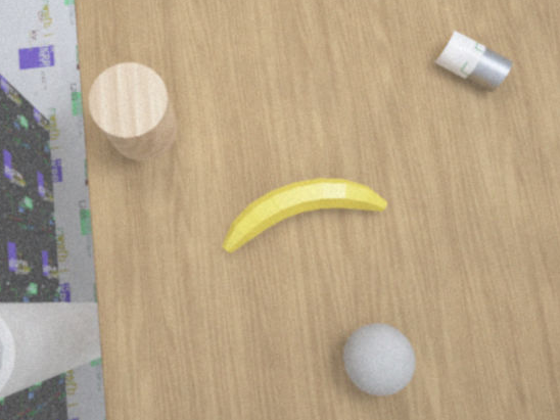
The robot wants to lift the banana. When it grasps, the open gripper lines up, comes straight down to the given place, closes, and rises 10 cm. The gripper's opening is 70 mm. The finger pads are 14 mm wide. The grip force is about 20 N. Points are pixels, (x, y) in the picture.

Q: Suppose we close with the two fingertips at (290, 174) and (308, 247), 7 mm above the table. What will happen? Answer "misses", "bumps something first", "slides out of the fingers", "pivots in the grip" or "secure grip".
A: secure grip
